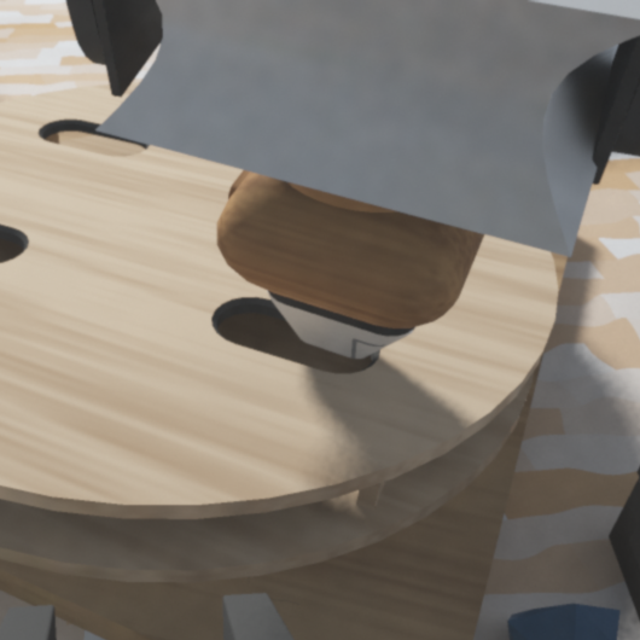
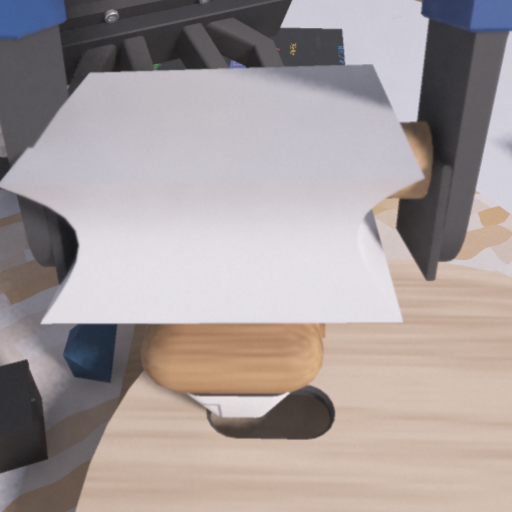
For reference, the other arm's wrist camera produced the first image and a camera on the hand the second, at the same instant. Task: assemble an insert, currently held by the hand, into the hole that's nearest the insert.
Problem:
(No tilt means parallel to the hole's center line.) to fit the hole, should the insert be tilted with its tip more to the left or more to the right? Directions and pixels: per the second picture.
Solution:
left
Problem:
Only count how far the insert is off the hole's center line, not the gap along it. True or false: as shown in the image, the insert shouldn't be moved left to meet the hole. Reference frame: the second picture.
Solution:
True
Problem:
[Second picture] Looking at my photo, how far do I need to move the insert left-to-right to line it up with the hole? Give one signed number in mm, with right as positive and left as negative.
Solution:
+7.4 mm
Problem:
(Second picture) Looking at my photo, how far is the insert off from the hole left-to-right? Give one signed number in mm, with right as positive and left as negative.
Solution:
-7.4 mm
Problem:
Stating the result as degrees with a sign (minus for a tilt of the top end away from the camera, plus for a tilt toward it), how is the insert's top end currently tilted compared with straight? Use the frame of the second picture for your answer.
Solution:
-8°
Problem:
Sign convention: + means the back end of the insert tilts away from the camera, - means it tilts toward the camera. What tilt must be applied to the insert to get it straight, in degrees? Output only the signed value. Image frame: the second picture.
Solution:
-8
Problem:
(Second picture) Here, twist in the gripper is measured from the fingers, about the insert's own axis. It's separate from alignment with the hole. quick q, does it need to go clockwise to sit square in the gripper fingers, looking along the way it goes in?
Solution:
no
